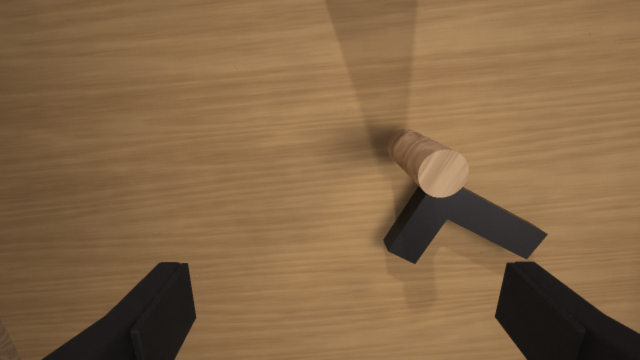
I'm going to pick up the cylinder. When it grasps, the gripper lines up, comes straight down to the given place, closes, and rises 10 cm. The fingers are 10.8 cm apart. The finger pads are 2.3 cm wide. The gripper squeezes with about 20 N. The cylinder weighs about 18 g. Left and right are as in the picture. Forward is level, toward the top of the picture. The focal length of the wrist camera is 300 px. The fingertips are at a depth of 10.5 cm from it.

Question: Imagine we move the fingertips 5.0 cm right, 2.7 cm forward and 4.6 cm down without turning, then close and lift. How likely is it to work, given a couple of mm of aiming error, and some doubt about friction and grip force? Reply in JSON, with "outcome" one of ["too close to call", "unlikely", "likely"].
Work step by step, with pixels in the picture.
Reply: Open fingertips: (331, 177) and (560, 177)
Their height above the table: 6.8 cm
Way in: clear.
Between the pads: nothing. They close 0.2 cm short of it.
Answer: {"outcome": "unlikely"}

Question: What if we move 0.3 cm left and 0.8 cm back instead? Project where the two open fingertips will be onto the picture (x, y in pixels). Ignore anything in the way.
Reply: (188, 310) and (488, 309)

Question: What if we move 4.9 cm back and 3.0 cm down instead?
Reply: (229, 334) and (447, 334)
